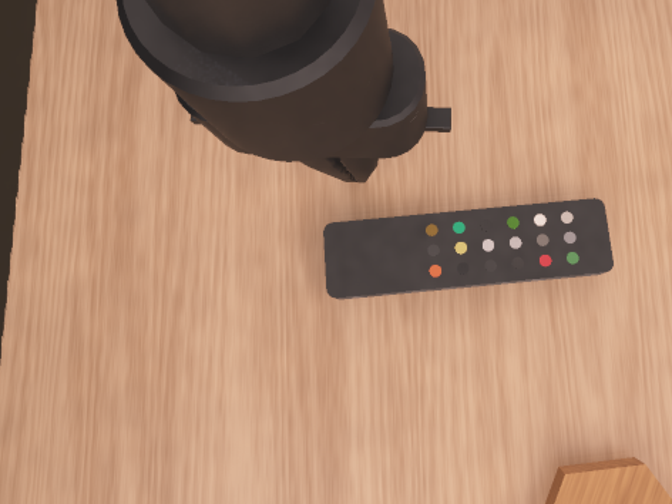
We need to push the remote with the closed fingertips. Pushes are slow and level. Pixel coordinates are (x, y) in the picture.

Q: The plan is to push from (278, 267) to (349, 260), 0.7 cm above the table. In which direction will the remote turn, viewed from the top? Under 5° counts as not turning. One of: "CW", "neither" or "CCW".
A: neither
